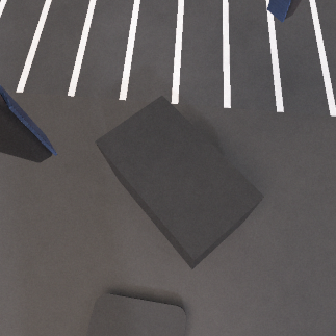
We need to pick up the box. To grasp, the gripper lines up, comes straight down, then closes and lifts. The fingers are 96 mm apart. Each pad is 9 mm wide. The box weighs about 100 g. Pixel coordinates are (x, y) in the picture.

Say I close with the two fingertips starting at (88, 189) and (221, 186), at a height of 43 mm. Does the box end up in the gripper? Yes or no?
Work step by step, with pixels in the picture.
Way in: a finger hits the box at (227, 164).
Answer: No
